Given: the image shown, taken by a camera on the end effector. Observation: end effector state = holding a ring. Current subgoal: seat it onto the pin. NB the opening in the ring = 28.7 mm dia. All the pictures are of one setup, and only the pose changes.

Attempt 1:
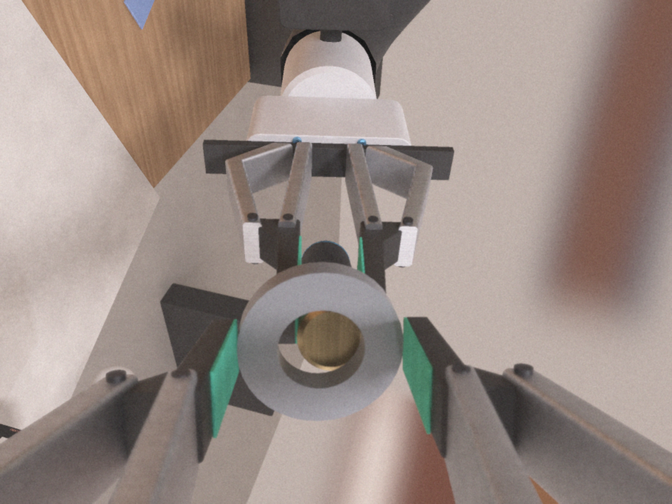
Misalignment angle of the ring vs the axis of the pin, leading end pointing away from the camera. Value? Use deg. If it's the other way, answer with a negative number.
-10

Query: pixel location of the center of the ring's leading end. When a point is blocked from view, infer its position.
(319, 336)

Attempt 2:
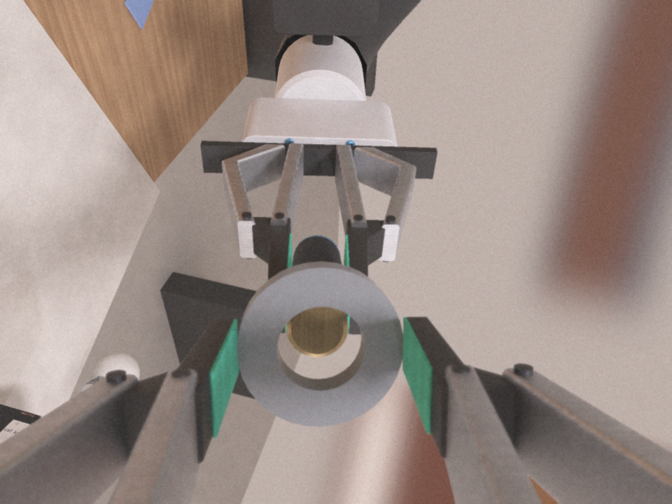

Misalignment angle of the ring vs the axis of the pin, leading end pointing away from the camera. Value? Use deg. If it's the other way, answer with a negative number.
0

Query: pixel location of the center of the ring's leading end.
(319, 339)

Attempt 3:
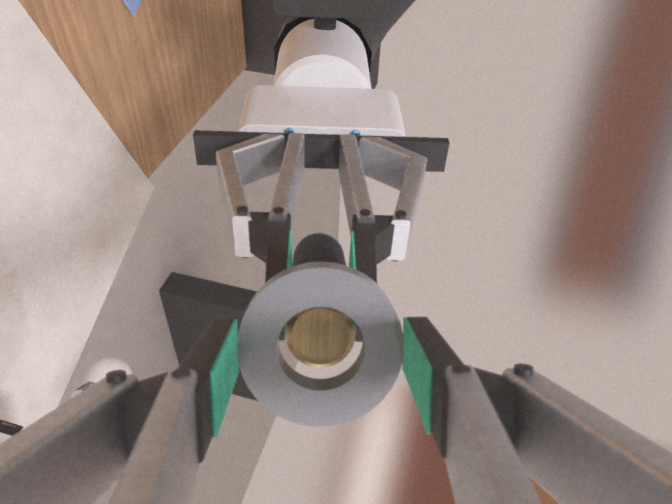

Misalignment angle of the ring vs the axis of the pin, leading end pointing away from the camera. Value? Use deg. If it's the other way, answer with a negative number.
0

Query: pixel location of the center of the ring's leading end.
(320, 339)

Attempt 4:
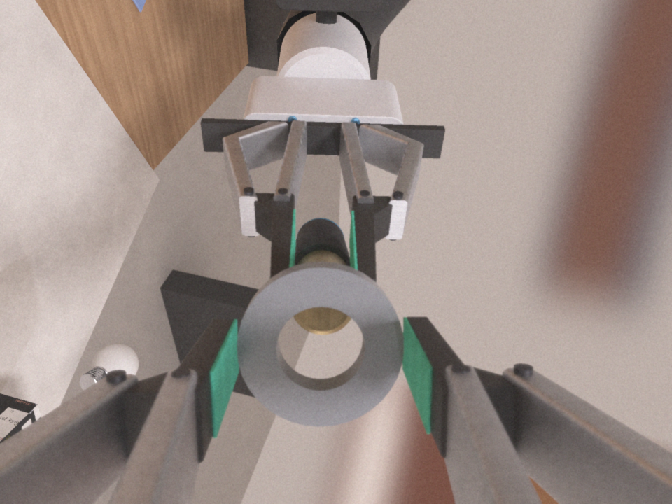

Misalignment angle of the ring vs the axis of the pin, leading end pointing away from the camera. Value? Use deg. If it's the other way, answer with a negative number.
0

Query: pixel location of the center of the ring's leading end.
(320, 339)

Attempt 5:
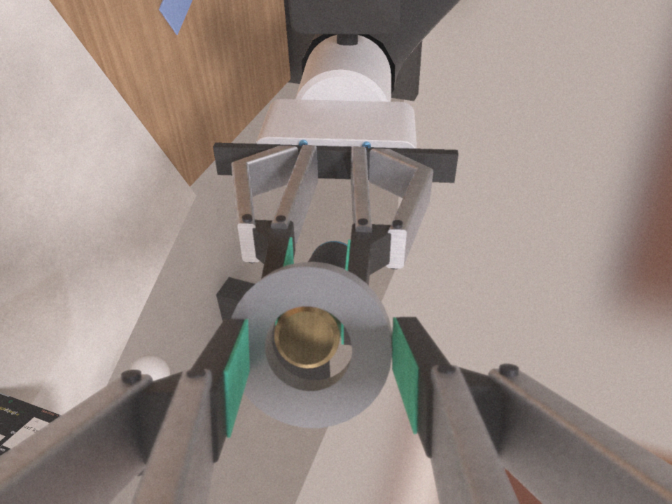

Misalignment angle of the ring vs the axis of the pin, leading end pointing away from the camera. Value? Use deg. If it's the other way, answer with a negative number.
0

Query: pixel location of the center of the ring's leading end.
(312, 340)

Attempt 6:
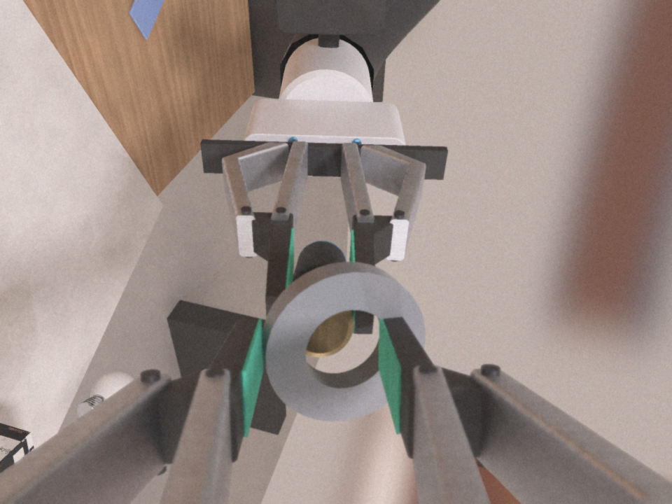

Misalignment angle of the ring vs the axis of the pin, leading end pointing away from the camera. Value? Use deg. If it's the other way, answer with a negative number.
-13

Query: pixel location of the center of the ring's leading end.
(340, 336)

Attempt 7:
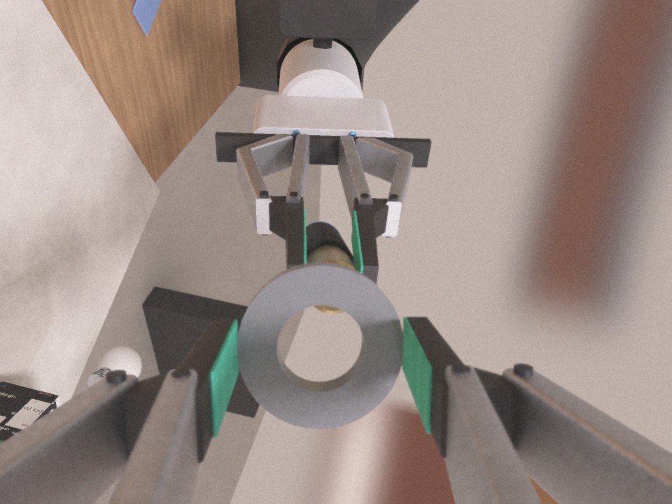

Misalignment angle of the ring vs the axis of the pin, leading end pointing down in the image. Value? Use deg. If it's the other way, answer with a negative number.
3

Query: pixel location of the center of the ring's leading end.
(320, 340)

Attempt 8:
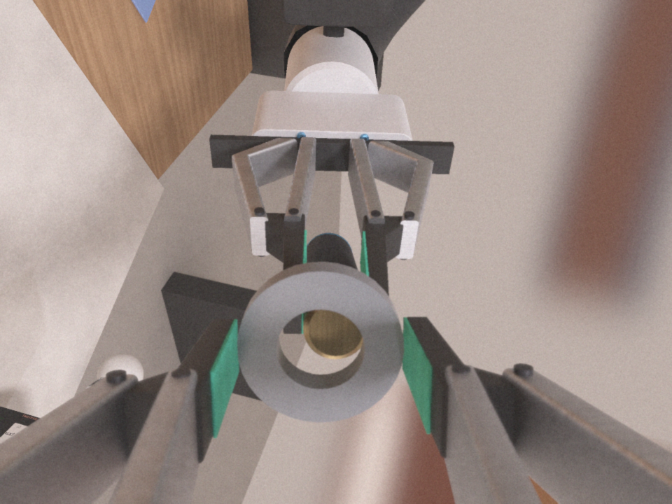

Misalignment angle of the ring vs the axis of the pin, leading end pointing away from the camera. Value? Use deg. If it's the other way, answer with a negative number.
-7

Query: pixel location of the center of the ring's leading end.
(321, 337)
